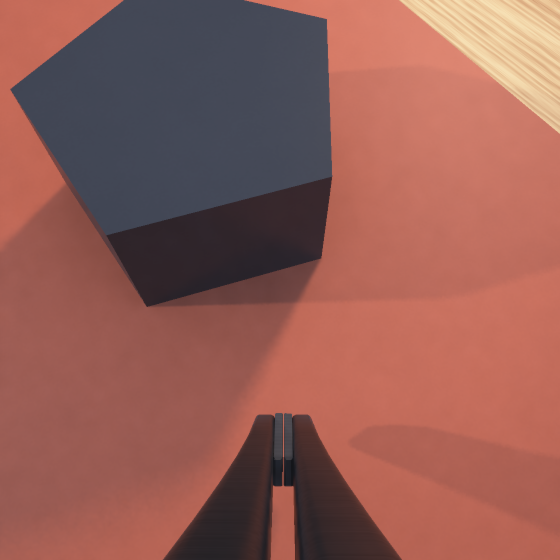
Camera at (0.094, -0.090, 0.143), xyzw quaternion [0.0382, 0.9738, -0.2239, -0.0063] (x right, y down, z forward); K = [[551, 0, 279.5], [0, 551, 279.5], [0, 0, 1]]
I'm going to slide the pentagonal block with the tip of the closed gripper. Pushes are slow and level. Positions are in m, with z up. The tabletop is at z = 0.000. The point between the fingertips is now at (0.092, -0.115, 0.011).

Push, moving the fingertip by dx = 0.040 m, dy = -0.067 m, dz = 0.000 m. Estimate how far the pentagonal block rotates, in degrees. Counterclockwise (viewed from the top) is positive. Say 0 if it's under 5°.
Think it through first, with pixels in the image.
The push goes from (283, 425) to (125, 199).
In the image, it goes mostly up.
The center of mass is at (197, 142). Projected to the push's height, it's at (201, 161).
The push's line passes left of the center of mass.
Pushing up, left of the center of mass, turns it clockwise.
Answer: -31

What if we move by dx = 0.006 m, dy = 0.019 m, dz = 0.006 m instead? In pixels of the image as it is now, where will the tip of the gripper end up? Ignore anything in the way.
(260, 513)

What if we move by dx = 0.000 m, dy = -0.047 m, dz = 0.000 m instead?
(269, 249)
